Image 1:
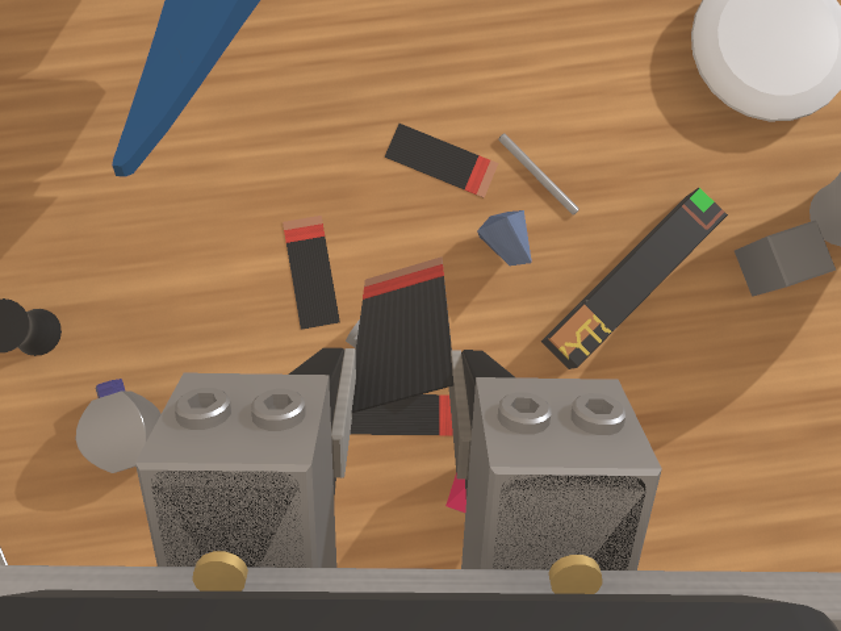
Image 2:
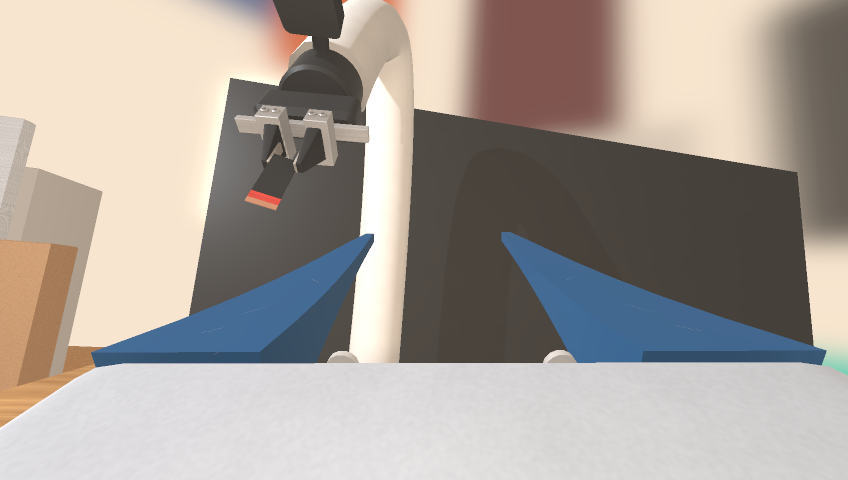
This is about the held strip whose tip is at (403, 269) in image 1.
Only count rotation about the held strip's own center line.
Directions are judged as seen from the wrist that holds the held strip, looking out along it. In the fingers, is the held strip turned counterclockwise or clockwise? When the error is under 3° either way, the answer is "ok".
counterclockwise
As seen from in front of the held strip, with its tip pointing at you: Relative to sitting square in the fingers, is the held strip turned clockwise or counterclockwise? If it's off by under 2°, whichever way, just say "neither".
clockwise
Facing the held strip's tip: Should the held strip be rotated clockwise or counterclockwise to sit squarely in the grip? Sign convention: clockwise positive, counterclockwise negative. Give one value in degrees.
-19
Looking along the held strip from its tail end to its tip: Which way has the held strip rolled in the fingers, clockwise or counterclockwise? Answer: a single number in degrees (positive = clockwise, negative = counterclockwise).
-19
